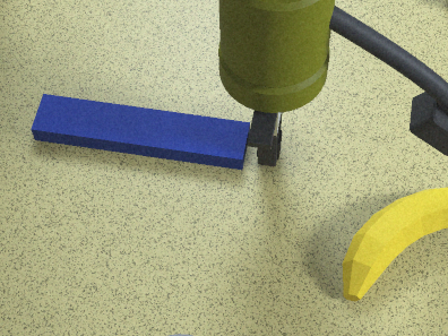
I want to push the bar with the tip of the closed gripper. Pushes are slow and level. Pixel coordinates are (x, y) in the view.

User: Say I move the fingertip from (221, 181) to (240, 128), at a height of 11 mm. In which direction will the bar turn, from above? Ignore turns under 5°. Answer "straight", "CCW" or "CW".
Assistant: CCW

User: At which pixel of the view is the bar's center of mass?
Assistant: (141, 131)
